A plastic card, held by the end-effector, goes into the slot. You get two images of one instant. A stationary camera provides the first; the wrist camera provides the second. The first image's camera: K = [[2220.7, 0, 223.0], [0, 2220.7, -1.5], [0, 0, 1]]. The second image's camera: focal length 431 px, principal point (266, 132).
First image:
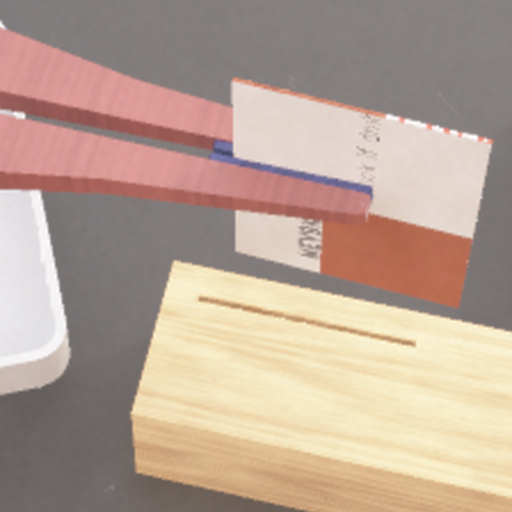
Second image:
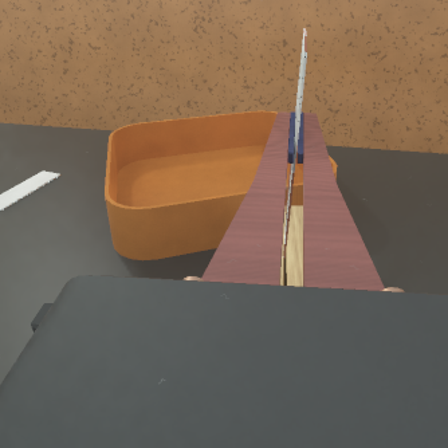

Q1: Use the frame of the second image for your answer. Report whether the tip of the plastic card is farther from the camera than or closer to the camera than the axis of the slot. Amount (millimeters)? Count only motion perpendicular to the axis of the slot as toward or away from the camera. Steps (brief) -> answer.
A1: The second image: tip at (286, 221), slot at (285, 280)
The first image: tip at (346, 278), slot at (305, 320)
Let g be the gap along the axis, d the offset away from the second image's camera, and s the offset to the right in the second image
s ≈ 0.0 mm
In the second image it looks 26.4 mm out along the axis: 0.75 g + 0.66 d = 26.4
In the first image it looks 9.0 mm across the axis (right is positive): 0.99 d - 0.17 s = 9.0
Solving: g = 27.2 mm, d = 9.1 mm
Final answer: 9.1 mm farther

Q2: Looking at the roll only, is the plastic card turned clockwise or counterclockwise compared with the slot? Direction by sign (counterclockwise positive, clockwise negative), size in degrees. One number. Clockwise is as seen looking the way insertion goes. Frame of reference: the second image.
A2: -3

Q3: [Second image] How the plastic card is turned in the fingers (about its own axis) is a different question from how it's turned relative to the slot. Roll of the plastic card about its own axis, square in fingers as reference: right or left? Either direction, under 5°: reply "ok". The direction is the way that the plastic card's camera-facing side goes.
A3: ok

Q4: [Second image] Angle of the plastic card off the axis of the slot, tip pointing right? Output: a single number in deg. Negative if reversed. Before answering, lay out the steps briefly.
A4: Tip at (286, 221)
50 mm back along its center line: (296, 122)
If it were straight, that would be at (288, 122)
The difference has a component of 8.3 px right
At about 2.34 px/mm, that's 8.3 / 2.34 = 3.5 mm
Its upper end leans asin(3.5 / 50) = 4° that way, so its tip points left
Final answer: -4
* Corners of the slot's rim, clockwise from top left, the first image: (202, 295), (411, 340), (410, 345), (200, 300)
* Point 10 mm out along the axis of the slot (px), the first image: (306, 302)
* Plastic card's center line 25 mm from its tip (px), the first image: (350, 234)
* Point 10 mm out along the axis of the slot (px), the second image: (285, 263)
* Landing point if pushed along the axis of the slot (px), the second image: (285, 267)
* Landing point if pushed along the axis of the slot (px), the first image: (341, 328)

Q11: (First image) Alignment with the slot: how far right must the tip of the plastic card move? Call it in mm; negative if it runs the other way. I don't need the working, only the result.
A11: -9.0
